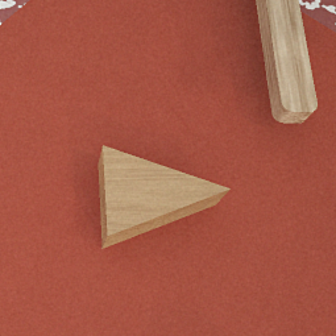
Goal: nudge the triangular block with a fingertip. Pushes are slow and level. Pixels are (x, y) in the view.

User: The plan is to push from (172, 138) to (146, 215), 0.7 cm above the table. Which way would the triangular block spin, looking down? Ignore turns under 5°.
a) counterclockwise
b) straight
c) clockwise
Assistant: c
